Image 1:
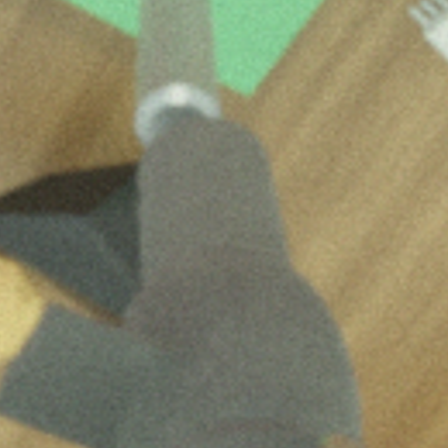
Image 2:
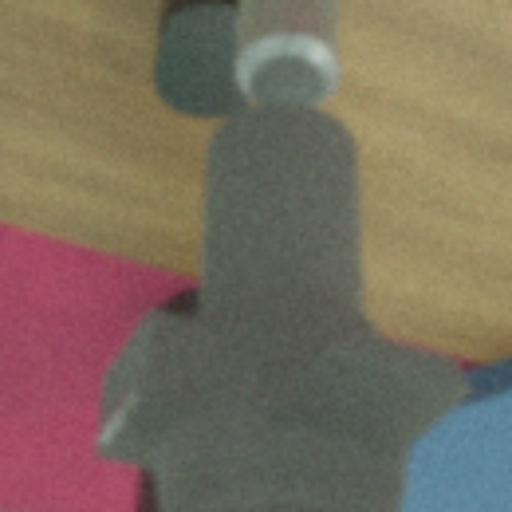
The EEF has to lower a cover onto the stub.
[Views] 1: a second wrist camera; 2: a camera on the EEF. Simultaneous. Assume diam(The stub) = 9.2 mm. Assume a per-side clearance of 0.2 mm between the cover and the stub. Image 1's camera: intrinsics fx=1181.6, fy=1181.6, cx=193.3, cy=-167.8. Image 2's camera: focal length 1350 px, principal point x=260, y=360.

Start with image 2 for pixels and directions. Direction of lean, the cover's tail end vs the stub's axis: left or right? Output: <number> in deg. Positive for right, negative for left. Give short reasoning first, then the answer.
Leading end at x=282, y=153
30 mm back along its center line: x=281, y=452
If it were straight, that would be at x=276, y=444
The difference has a component of 5.2 px right
At about 13.37 px/mm, that's 5.2 / 13.37 = 0.4 mm
Its tail end leans asin(0.4 / 30) = 1° that way, so its leading end points left
=> 1

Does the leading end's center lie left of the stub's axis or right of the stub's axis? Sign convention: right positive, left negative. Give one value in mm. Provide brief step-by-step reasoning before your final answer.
Leading end at x=282, y=153, stub at x=287, y=83
Gap along the axis ≈ 6.1 mm
Pushed straight on, it lands at x=283, y=104
Its miss has a component of 4.3 px left
Scale that way ≈ 11.2 px/mm
Offset = 4.3 / 11.2 = 0.4 mm
=> -0.4

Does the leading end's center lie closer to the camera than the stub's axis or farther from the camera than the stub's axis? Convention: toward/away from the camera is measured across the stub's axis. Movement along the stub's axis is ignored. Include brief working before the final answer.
Image 2: leading end at x=282, y=153, stub at x=287, y=83
Image 1: leading end at x=204, y=170, stub at x=179, y=129
Let g be the gap along the axis, d the offset away from image 2's camera, and s the offset to the right in image 2
s ≈ -0.4 mm
In image 2 it looks 6.0 mm out along the axis: 0.68 g + 0.73 d = 6.0
In image 1 it looks 2.4 mm across the axis (right is positive): 0.99 d + 0.12 s = 2.4
Solving: g = 6.2 mm, d = 2.5 mm
=> farther

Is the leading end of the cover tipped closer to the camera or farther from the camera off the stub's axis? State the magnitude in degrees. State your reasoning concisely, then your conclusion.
If it were straight, the cover would be seen about 46° from end-on
It's seen about 48° from end-on
Its tail end leans 48 - 46 = 2° farther from the camera, so its leading end points closer to the camera
=> 2° closer

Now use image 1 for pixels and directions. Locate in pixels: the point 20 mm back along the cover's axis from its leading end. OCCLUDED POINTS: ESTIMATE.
x=223, y=316

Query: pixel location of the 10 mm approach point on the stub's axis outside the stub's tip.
x=181, y=190

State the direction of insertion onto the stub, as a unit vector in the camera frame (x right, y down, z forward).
[-0.03, -0.36, 0.93]

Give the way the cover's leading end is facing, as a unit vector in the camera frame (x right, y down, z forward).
[-0.07, -0.35, 0.93]

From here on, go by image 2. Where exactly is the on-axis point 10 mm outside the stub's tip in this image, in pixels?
x=286, y=166

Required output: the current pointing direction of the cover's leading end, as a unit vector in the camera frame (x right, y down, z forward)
[0.01, -0.83, 0.55]

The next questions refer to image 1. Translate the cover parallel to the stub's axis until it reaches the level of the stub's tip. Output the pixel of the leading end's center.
x=202, y=134
